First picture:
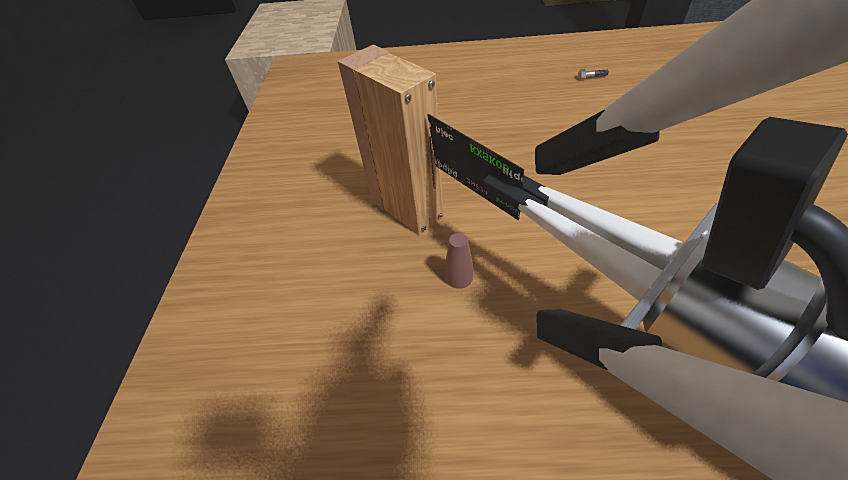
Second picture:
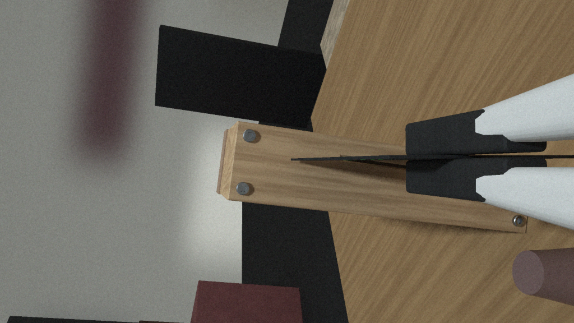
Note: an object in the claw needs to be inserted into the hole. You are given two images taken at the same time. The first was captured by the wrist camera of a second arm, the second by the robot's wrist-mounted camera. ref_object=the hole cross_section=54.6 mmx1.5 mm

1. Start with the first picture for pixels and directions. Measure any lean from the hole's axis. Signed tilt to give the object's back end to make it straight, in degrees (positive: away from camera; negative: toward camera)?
-2°

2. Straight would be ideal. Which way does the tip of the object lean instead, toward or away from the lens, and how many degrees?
Toward the lens, 2°

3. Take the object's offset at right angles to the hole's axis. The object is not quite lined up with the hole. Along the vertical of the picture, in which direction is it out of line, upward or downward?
Upward

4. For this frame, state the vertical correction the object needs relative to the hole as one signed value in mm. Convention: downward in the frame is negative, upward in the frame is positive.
-15.3 mm

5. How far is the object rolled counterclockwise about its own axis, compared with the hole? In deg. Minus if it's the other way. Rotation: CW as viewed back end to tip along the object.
8

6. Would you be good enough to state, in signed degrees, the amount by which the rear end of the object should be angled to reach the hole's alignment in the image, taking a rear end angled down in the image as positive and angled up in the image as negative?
-2°

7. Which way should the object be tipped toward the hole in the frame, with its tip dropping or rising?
dropping

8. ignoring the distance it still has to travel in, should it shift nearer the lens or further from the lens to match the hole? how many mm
further from the lens, 17.6 mm

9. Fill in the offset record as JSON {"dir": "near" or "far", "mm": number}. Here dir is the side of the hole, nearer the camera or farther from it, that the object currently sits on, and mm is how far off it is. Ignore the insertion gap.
{"dir": "near", "mm": 17.6}

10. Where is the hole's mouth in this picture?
(432,164)

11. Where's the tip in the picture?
(432,141)

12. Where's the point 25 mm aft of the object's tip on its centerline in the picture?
(455,156)

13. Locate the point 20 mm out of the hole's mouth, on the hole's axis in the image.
(450,175)

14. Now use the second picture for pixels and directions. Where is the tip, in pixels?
(351,159)

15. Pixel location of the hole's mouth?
(399,166)

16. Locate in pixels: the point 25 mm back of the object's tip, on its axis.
(377,158)

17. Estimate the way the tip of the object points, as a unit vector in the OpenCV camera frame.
[-0.26, 0.00, 0.97]

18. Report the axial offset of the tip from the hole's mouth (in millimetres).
1.4

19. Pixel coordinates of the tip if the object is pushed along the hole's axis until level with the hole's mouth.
(350,159)

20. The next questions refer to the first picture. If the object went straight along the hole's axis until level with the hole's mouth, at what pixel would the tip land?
(430,141)

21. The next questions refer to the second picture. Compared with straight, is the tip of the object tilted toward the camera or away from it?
The tip is tilted 3° toward the camera.

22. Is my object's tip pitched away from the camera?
No.
